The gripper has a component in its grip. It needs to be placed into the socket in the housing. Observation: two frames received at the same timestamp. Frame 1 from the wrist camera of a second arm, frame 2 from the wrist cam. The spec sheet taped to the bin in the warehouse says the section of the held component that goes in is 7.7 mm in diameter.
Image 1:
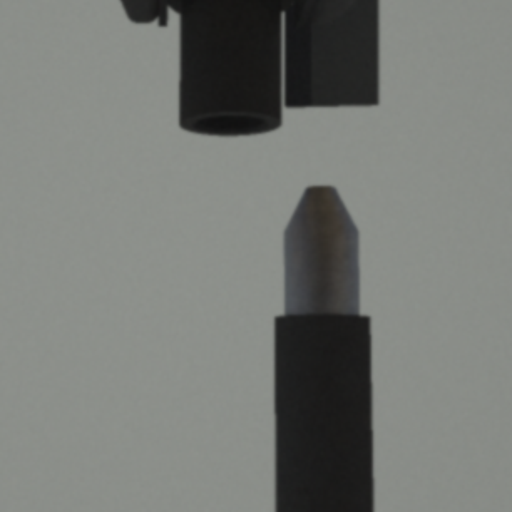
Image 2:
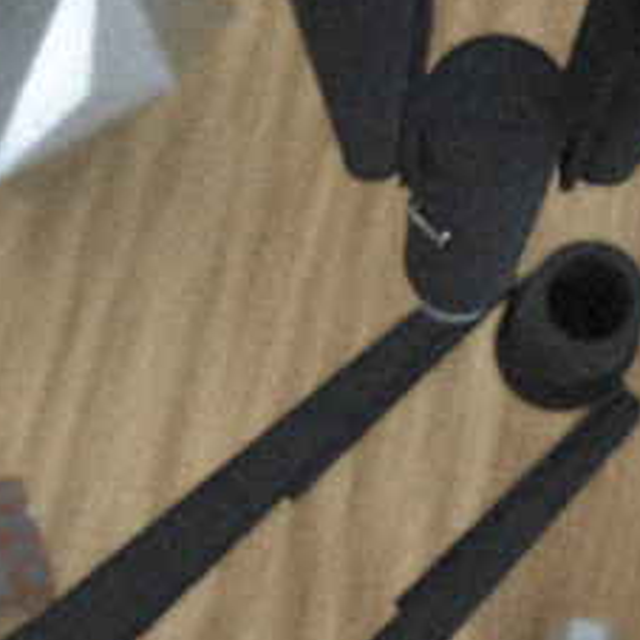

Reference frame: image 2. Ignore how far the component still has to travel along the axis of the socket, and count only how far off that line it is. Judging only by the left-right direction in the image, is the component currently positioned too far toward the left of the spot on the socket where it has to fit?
Yes

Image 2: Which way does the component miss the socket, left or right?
left

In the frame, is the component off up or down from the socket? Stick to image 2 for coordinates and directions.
down

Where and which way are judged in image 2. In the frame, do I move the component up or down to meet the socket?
up
